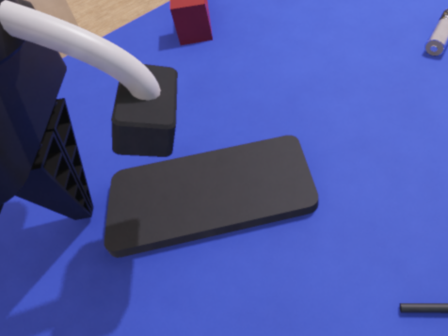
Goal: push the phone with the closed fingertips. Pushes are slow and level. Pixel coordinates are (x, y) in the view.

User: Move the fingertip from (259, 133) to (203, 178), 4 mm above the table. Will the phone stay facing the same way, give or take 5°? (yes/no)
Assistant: yes
